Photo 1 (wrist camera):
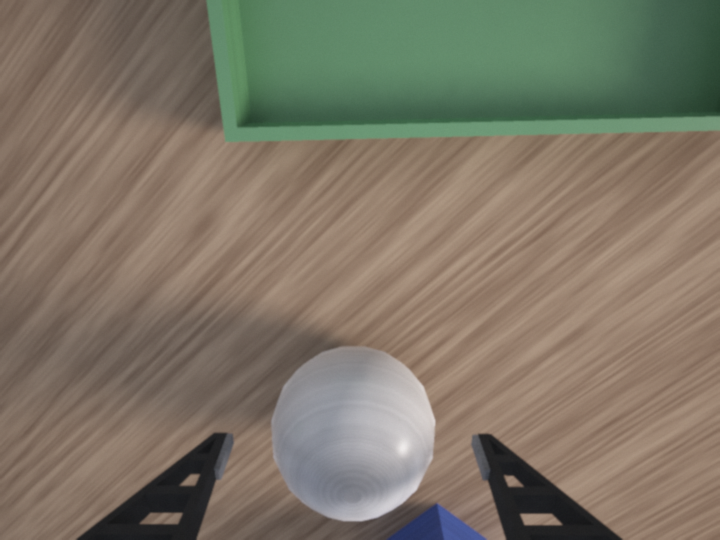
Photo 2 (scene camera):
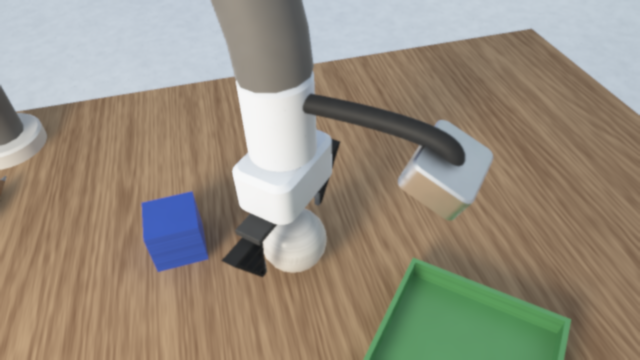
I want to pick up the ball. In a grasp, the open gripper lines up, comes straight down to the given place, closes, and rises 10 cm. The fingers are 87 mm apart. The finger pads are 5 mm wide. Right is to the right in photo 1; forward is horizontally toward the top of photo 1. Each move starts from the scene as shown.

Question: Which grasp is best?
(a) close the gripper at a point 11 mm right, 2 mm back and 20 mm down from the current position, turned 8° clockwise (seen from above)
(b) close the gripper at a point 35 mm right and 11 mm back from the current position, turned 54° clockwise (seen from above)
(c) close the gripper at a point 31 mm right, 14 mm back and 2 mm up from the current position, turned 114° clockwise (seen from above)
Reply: (a)

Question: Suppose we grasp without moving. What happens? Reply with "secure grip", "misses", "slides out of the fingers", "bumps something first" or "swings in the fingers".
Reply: secure grip

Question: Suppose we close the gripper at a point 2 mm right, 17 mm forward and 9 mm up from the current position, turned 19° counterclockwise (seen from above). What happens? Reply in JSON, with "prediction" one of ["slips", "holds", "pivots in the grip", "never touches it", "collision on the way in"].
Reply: {"prediction": "slips"}

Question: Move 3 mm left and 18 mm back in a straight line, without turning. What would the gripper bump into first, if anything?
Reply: Nothing

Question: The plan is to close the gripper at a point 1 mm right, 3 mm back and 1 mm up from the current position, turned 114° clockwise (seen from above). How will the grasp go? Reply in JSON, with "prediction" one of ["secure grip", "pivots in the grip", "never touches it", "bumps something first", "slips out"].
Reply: {"prediction": "secure grip"}

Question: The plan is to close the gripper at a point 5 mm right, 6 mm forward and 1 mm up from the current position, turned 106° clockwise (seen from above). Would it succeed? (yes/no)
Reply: yes

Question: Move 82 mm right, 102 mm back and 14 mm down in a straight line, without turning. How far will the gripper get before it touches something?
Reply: About 114 mm
